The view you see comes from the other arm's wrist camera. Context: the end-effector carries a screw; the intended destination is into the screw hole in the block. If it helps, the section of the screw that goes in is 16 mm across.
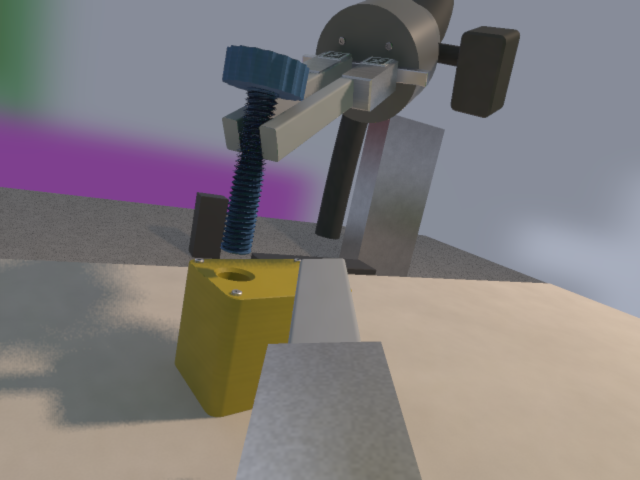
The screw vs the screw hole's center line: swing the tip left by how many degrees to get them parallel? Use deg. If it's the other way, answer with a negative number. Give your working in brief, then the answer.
Tip at (235, 250)
50 mm back along its center line: (252, 151)
If it were straight, that would be at (252, 151)
The difference has a component of 0.6 px right
At about 2.11 px/mm, that's 0.6 / 2.11 = 0.3 mm
Its rear end leans asin(0.3 / 50) = 0° that way
=> 0

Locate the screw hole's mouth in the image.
(234, 274)

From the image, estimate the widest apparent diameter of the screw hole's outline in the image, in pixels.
34 px

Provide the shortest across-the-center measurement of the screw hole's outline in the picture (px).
11 px

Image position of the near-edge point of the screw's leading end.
(235, 254)

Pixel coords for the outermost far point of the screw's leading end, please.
(236, 246)

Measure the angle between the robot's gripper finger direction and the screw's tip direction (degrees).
61°

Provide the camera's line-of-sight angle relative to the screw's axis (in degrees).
75°

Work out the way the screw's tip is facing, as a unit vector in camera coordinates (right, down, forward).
[-0.21, 0.96, 0.20]

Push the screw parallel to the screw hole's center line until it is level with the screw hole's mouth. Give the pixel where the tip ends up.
(231, 274)

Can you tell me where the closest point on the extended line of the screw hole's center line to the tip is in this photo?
(238, 249)
